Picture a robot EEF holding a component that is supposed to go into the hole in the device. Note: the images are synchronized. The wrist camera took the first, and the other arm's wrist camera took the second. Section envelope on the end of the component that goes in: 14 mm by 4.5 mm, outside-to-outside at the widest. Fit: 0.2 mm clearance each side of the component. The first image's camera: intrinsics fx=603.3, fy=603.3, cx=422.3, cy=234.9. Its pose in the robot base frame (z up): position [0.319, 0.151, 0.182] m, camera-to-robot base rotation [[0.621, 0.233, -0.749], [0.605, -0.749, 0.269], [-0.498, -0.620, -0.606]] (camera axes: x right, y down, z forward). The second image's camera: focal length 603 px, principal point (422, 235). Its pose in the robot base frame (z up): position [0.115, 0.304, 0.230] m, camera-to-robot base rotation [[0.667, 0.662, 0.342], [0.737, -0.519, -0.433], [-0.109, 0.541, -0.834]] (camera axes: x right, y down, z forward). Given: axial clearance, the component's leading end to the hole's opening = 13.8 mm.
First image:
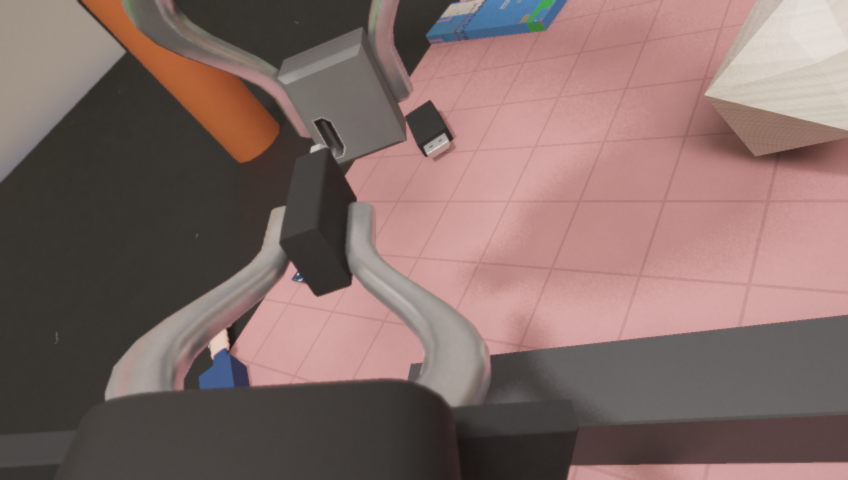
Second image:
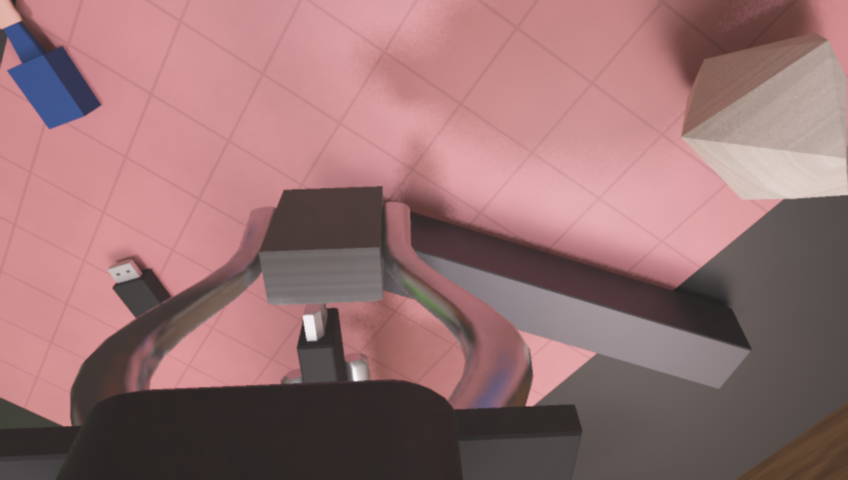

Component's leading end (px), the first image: (329, 163)
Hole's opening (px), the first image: (331, 137)
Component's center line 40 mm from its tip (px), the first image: (318, 246)
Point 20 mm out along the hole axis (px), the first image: (325, 172)
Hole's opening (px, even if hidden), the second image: (307, 260)
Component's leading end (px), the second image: (314, 300)
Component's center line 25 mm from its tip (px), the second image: (324, 369)
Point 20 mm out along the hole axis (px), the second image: (315, 320)
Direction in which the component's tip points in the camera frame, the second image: [-0.04, -0.88, -0.47]
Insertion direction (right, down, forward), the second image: [-0.02, -0.88, -0.48]
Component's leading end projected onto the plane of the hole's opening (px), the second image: (308, 258)
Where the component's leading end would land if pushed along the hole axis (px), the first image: (333, 140)

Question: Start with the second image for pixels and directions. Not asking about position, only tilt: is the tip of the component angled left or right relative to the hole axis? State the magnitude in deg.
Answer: Left, 1°

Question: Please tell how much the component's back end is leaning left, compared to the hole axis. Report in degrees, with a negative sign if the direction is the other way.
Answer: -1

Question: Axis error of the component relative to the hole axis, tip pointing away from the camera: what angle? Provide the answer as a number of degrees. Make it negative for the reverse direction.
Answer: +1

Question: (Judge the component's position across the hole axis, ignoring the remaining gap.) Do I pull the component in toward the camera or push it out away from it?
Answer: Pull it in toward the camera, 1.0 mm.

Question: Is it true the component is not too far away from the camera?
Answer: No
